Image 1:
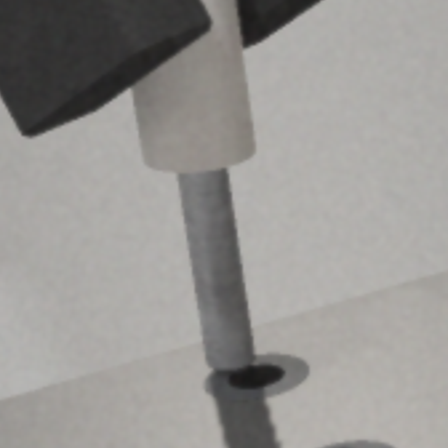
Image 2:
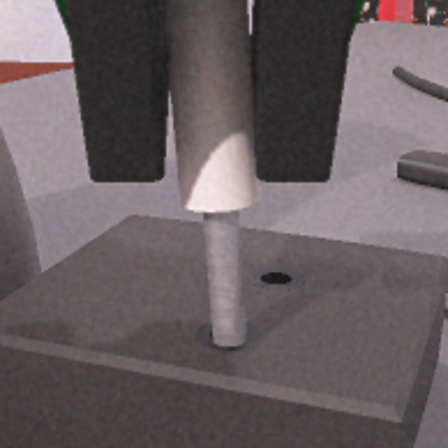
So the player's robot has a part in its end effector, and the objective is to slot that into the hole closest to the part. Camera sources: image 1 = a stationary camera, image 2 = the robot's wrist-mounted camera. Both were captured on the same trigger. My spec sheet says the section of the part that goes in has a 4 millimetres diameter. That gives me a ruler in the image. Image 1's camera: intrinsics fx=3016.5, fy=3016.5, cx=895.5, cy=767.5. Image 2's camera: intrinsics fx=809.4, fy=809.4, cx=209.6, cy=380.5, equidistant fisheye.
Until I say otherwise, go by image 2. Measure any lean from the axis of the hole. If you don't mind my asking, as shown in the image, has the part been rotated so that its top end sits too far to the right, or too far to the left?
Its top end sits 4° too far to the left.

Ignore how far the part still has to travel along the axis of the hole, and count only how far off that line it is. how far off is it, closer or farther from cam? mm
closer, 2.9 mm

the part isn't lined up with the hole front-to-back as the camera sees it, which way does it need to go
back, away from the camera

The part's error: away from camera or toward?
Toward the camera.
